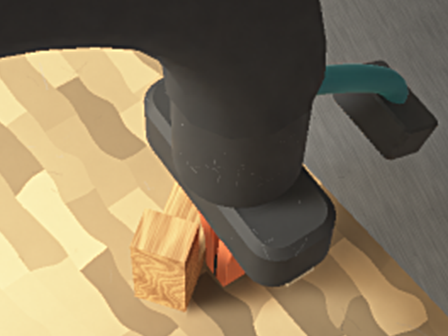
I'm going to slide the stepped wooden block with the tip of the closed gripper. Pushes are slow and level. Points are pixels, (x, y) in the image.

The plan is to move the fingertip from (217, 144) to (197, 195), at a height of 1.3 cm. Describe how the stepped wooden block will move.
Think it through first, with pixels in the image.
In the image, it goes mostly down.
The center of mass is at (174, 246). Projected to the push's height, it's at (175, 255).
The push's line passes through the center of mass.
Pushing down, through the center of mass, slides it with almost no turn.
Answer: It slides along with almost no turn.
